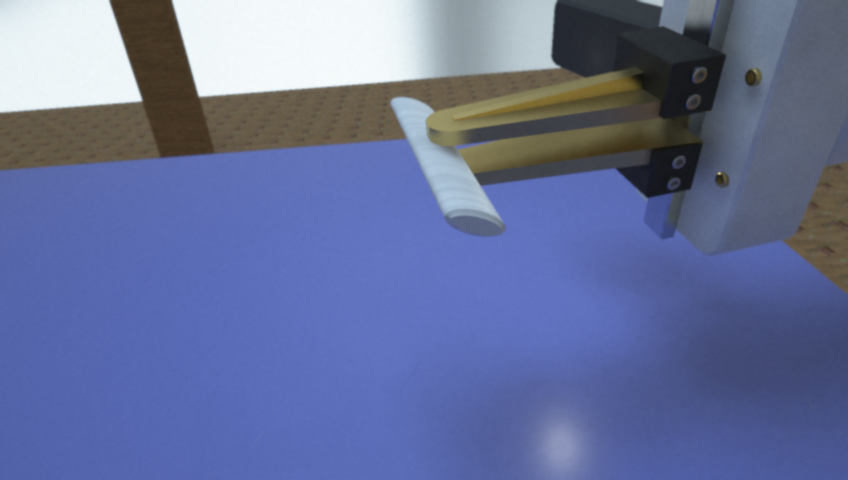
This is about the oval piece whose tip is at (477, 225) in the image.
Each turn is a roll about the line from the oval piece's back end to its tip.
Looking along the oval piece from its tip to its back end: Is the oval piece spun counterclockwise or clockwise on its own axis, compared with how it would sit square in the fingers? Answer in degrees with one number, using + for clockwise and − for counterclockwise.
30
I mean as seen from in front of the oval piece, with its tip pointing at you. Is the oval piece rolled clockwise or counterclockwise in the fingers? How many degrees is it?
30 degrees clockwise
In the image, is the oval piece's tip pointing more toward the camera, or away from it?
Toward
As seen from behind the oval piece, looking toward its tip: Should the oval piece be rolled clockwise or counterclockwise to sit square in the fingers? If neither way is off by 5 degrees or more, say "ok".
Clockwise
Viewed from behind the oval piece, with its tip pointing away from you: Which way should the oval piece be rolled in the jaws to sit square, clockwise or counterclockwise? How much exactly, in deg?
30 degrees clockwise
